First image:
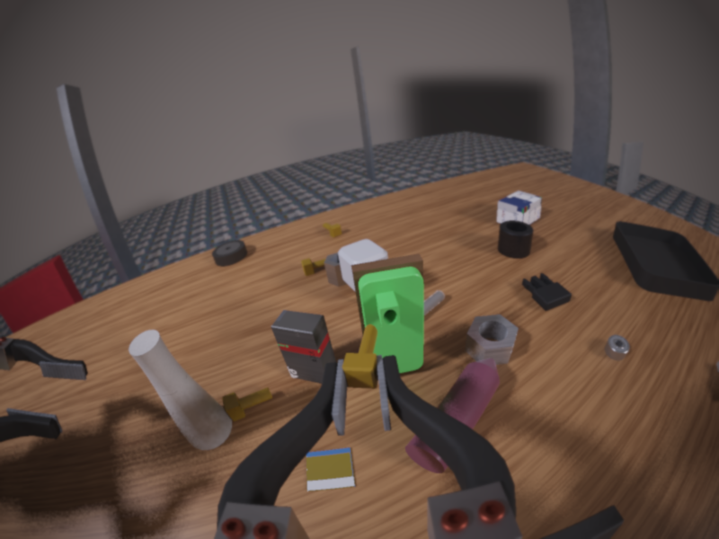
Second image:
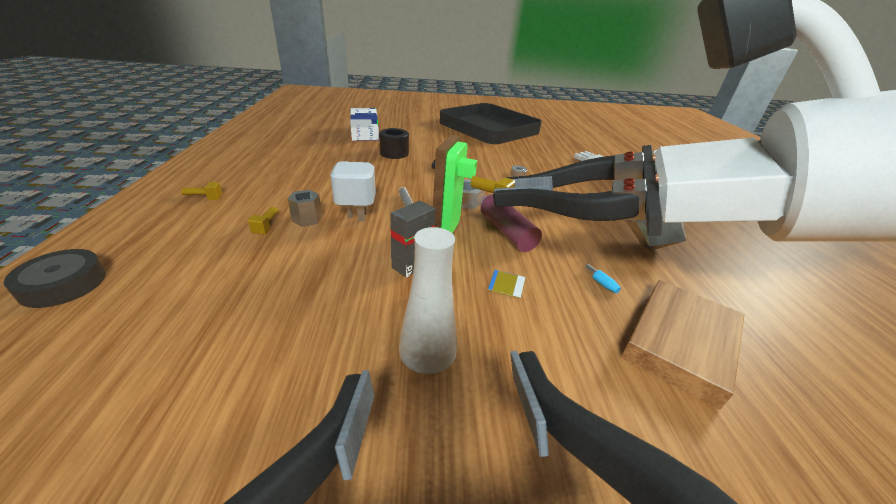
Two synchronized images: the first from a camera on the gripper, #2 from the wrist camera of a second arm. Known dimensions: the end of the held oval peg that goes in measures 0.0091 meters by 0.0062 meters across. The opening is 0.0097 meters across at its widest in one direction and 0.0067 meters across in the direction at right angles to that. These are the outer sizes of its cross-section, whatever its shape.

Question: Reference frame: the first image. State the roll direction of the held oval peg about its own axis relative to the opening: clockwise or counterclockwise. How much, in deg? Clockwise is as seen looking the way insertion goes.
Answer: counterclockwise, 1°
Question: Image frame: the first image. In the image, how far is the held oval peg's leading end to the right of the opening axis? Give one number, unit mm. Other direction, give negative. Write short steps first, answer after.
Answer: Tip at (371, 331), opening at (390, 317)
Gap along the axis ≈ 1.2 mm
Pushed straight in, it lands at (371, 329)
Its miss has a component of 21.7 px left
Scale that way ≈ 2.07 px/mm
Offset = 21.7 / 2.07 = 10.5 mm
Final answer: -10.5
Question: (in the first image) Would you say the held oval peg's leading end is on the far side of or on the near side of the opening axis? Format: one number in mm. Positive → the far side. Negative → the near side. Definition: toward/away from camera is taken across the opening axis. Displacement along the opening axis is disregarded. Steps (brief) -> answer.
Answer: The first image: tip at (371, 331), opening at (390, 317)
The second image: tip at (472, 181), opening at (475, 169)
Let g be the gap along the axis, d the offset away from the first image's camera, and s the offset to the right in the first image
s ≈ -10.5 mm
In the first image it looks 3.9 mm out along the axis: 0.66 g + 0.75 d + 0.04 s = 3.9
In the second image it looks -0.1 mm out along the axis: 0.98 g + 0.09 d + 0.16 s = -0.1
Solving: g = 1.2 mm, d = 4.7 mm
Final answer: 4.7
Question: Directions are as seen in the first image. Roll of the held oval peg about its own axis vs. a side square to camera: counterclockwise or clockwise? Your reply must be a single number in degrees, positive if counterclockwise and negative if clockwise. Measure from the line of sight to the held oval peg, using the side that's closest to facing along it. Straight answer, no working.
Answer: 18
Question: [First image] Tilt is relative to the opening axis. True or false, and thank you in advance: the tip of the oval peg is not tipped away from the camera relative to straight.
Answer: False
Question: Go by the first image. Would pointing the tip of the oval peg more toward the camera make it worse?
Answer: No
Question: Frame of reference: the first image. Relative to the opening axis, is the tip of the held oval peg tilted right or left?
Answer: right
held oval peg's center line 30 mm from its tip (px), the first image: (360, 376)
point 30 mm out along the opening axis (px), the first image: (404, 363)
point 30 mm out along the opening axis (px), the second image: (514, 176)
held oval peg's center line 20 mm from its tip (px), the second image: (496, 187)
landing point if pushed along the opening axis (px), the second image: (470, 181)
